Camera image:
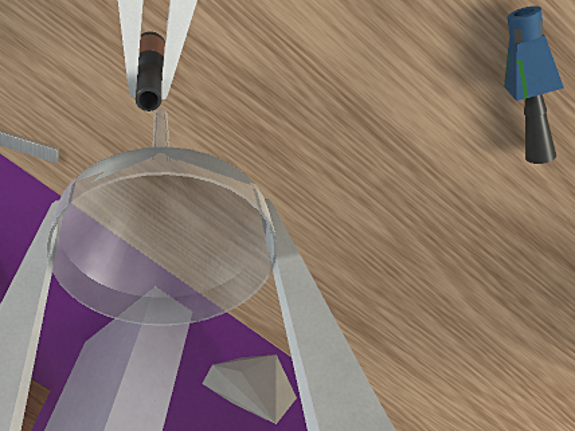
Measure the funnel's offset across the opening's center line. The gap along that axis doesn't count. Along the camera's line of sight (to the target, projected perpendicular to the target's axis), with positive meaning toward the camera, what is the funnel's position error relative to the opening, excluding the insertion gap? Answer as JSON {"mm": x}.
{"mm": -5.6}

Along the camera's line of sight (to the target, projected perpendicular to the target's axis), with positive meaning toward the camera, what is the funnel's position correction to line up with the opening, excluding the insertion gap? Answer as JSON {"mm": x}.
{"mm": 5.6}

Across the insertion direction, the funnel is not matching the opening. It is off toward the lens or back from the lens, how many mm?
Back from the lens, 5.6 mm.

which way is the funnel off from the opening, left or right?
right
